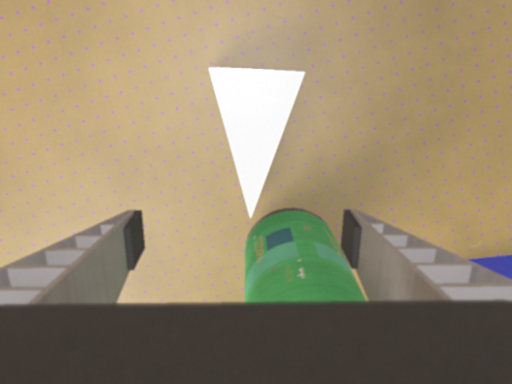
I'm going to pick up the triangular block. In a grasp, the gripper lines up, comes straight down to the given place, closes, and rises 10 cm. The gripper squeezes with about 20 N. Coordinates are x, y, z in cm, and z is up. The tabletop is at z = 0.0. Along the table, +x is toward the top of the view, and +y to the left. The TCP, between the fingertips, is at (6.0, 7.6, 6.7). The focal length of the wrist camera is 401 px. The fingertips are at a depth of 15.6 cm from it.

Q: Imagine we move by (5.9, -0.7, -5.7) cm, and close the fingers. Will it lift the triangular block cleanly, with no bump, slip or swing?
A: Yes

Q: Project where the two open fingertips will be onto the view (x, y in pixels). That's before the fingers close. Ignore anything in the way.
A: (176, 64) and (338, 66)

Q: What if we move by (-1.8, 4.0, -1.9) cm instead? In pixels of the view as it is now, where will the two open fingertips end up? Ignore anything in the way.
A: (66, 249) and (240, 249)

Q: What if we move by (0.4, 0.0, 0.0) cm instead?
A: (143, 218) and (342, 218)

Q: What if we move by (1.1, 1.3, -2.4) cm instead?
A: (125, 183) and (302, 183)
